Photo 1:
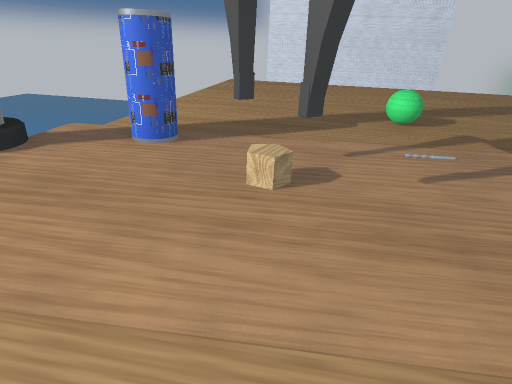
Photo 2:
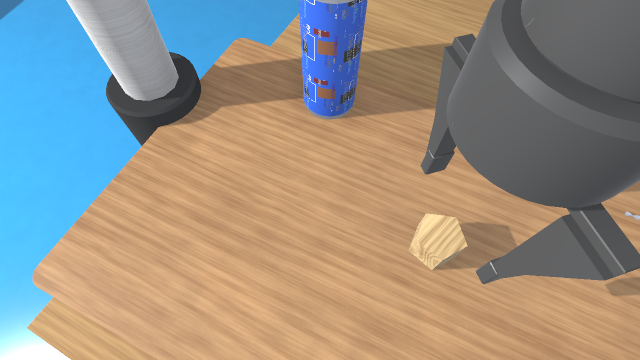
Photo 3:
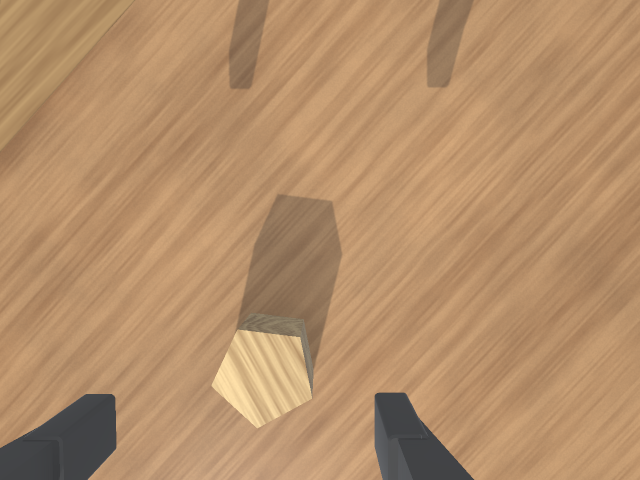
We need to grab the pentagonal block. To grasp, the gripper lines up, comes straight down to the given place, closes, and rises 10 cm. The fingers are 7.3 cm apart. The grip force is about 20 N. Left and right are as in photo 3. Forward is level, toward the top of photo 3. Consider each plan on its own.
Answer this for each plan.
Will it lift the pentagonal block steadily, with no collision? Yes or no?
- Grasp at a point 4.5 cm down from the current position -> Yes
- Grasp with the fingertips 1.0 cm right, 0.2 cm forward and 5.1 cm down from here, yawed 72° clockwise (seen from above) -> Yes
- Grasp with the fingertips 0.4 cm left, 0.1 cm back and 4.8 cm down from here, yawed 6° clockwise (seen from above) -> Yes
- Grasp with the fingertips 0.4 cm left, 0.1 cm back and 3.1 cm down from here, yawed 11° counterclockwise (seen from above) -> No
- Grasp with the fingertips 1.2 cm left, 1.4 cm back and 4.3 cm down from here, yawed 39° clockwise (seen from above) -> Yes
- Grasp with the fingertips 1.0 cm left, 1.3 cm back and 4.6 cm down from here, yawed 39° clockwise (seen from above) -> Yes
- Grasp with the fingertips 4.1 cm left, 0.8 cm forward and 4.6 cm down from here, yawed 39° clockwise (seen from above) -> No
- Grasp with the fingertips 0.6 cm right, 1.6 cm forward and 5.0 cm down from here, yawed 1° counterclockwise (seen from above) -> Yes
